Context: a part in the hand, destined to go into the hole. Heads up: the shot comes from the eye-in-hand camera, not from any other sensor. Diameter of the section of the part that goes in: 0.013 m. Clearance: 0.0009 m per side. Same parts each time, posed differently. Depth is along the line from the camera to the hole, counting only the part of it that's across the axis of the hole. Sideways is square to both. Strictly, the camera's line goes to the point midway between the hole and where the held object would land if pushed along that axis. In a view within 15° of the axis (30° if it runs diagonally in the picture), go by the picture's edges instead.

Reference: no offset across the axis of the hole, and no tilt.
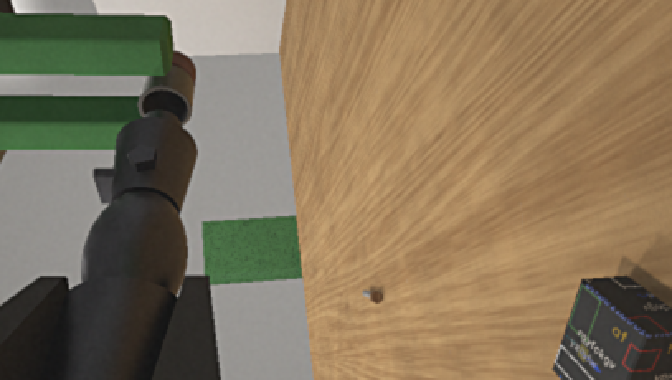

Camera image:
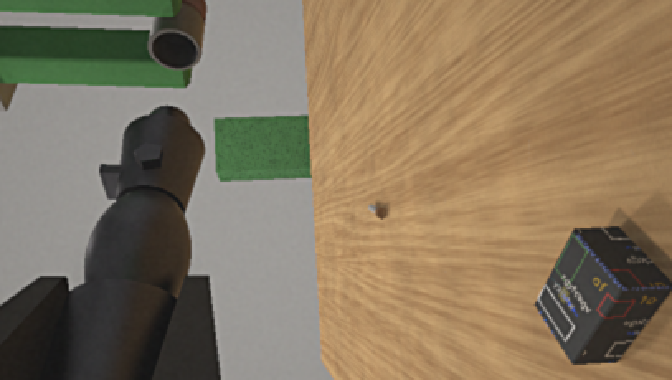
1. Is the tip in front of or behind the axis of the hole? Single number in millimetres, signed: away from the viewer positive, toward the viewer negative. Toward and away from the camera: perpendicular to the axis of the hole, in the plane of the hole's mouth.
6.7

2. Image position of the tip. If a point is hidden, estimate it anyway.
[169, 121]

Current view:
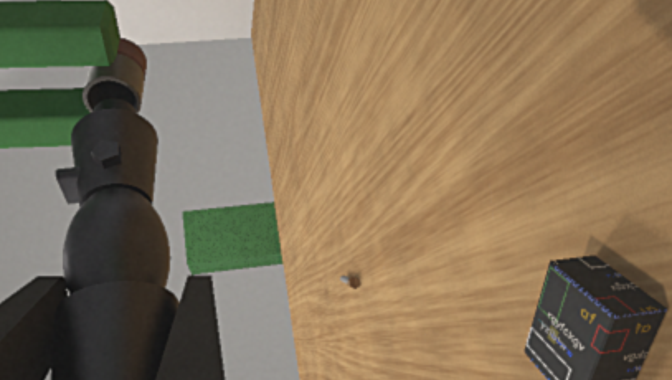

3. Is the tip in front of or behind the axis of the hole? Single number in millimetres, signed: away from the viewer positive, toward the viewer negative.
1.1

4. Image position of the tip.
[115, 114]

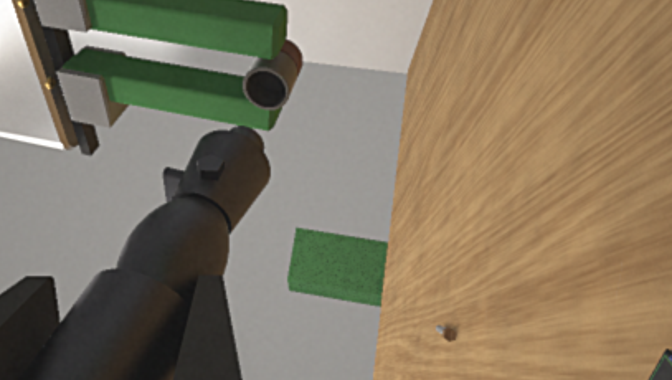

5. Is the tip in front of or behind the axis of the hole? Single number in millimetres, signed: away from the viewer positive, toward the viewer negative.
0.6

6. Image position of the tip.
[245, 142]

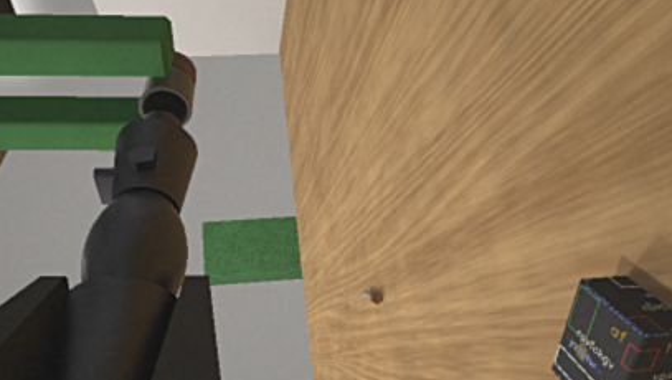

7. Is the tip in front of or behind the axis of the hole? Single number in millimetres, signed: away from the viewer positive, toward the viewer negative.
-0.4

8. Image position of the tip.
[161, 126]
